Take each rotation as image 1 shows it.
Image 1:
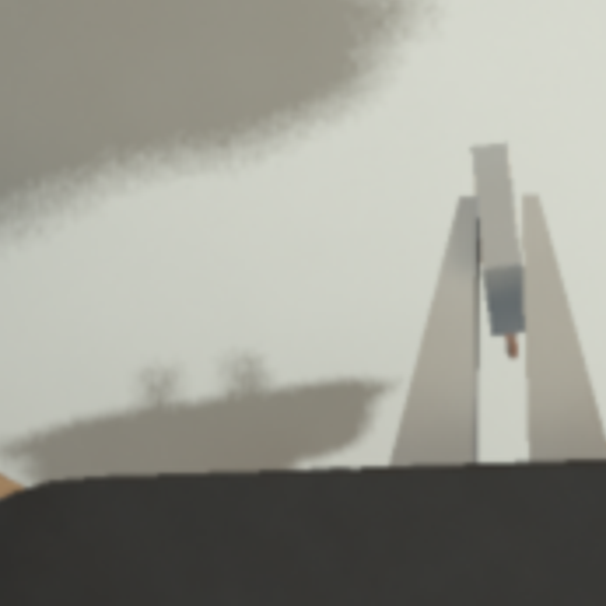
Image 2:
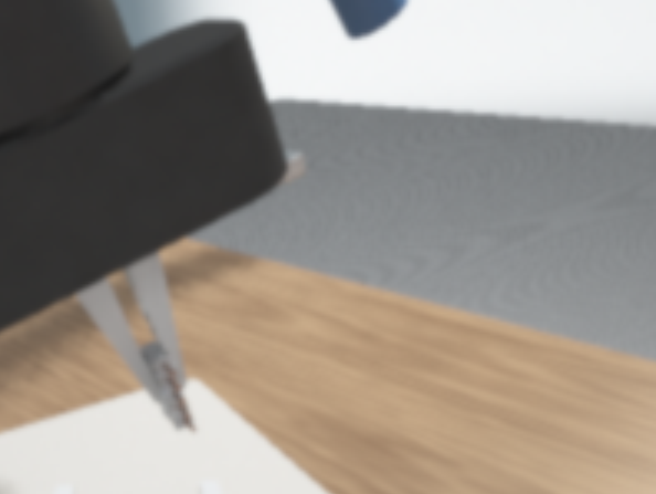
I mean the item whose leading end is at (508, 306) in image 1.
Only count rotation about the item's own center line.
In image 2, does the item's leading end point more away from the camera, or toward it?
toward

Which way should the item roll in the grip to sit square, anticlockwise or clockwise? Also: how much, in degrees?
4° clockwise
